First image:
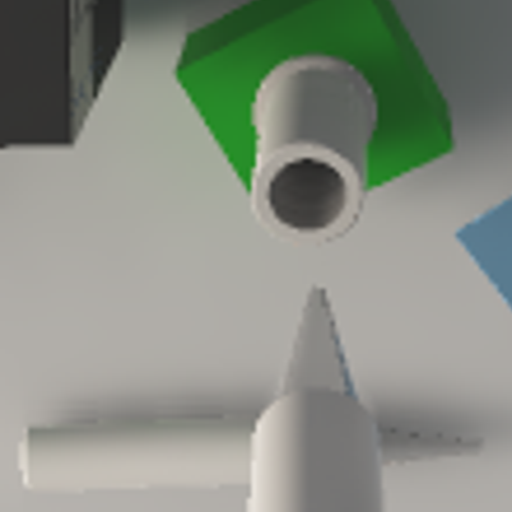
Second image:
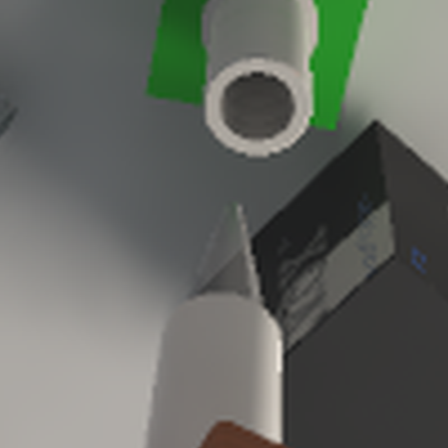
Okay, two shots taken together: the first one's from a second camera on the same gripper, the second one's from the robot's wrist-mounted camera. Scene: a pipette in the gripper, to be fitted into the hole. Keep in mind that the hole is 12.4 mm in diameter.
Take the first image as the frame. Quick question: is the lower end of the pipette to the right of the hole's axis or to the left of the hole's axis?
Right
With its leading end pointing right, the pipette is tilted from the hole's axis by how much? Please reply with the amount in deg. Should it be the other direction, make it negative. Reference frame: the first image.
-1
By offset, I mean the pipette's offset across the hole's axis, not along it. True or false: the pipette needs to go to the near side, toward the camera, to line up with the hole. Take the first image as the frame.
False
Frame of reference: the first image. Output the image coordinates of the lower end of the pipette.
(317, 294)
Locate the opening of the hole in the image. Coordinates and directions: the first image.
(307, 195)
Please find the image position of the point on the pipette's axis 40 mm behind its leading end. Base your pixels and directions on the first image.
(316, 448)
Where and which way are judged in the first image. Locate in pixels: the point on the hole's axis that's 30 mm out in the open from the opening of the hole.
(300, 274)
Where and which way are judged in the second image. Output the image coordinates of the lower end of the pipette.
(233, 209)
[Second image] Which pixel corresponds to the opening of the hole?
(257, 106)
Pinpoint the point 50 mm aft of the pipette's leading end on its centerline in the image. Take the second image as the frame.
(216, 394)
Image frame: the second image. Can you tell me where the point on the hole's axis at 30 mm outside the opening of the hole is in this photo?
(255, 183)
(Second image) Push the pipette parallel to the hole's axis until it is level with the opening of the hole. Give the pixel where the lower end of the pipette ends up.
(239, 103)
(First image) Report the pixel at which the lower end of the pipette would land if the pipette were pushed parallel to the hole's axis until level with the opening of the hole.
(324, 186)
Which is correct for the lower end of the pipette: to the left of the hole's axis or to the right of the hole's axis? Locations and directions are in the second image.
Left
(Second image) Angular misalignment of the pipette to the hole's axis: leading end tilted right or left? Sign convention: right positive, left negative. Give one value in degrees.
1
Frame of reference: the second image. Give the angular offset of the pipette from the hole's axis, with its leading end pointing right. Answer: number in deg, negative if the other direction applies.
1
